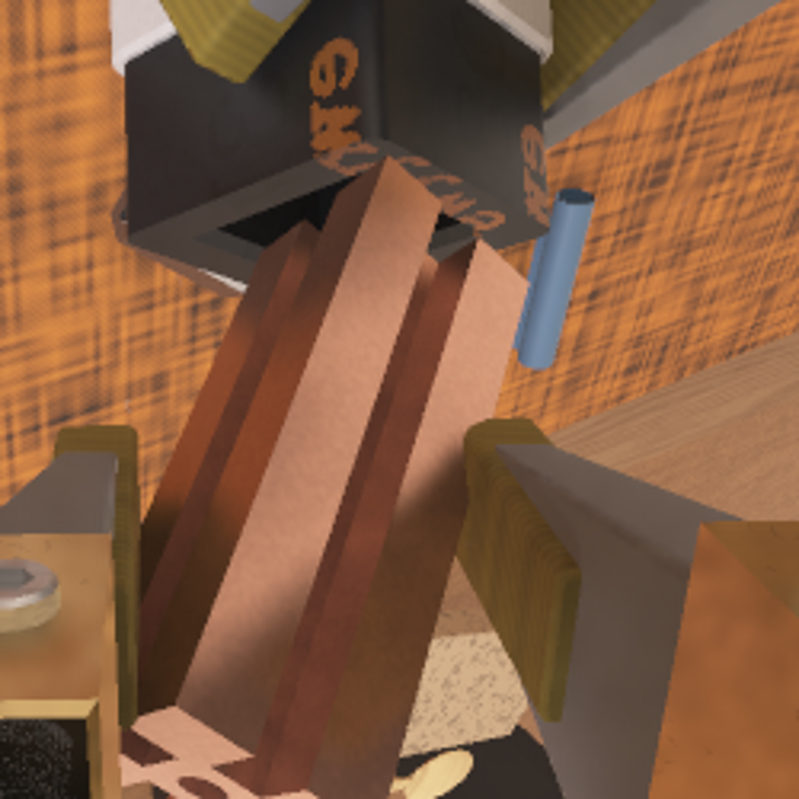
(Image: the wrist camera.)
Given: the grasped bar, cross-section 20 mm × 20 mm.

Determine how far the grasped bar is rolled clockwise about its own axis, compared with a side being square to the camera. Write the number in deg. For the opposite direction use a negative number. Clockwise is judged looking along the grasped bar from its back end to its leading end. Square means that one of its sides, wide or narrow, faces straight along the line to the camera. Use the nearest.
29
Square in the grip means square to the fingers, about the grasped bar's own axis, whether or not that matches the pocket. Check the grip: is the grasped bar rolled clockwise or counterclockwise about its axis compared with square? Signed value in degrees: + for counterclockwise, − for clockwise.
-35
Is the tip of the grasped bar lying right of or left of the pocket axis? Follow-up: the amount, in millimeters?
right, 5.5 mm
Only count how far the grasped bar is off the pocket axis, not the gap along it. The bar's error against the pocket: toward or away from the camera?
Toward
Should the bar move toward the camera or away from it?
away
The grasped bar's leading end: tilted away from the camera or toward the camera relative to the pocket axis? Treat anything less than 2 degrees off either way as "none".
away
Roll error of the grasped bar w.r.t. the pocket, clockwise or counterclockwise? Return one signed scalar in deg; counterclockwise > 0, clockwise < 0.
14
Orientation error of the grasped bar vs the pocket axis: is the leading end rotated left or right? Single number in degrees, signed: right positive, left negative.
16
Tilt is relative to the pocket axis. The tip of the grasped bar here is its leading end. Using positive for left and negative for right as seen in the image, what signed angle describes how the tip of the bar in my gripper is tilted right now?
-16°
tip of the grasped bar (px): [390, 267]
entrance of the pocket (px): [337, 236]
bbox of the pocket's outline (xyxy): [209, 181, 466, 280]
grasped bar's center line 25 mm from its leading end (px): [325, 448]
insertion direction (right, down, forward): [-0.02, -0.99, 0.12]
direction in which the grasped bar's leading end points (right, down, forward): [0.34, -0.80, 0.50]
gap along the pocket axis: 8.4 mm
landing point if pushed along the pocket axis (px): [387, 189]
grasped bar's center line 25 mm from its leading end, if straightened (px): [400, 503]
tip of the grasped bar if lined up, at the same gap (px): [340, 306]
